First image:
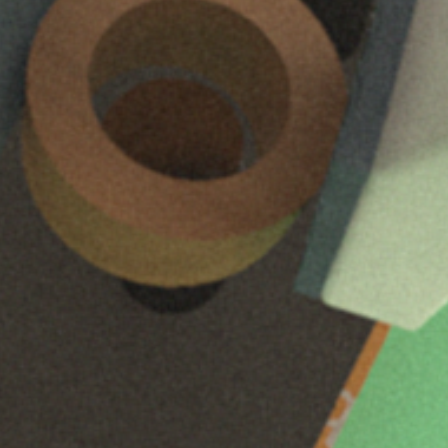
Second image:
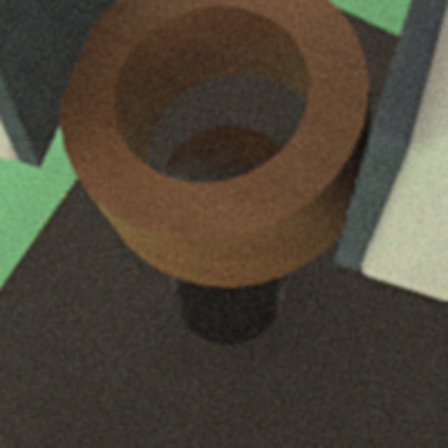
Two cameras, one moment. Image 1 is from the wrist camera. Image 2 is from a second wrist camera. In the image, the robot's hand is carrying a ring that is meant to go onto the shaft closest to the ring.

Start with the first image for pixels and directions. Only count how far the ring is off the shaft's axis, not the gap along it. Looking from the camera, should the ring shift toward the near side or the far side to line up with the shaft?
Far side
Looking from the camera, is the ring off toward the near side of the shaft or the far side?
Near side
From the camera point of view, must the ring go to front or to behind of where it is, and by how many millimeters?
To behind, 2.7 mm
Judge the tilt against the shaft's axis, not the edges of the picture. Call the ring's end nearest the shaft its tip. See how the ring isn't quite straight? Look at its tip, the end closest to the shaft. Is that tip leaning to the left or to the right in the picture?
Left
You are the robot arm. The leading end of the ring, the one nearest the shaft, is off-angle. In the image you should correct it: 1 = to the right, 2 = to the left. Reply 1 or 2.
1
